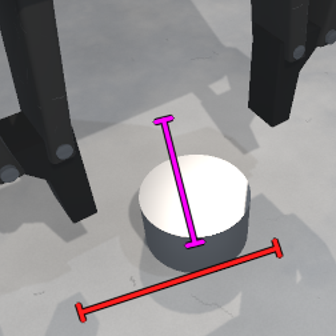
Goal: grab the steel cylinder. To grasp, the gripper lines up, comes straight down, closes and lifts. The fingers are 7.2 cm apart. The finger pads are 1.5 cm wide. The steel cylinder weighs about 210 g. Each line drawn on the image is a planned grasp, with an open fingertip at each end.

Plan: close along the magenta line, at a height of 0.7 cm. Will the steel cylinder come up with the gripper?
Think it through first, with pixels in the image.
Open fingertips: (163, 120) and (195, 243)
Way in: a finger hits the steel cylinder at (181, 237).
Answer: No.
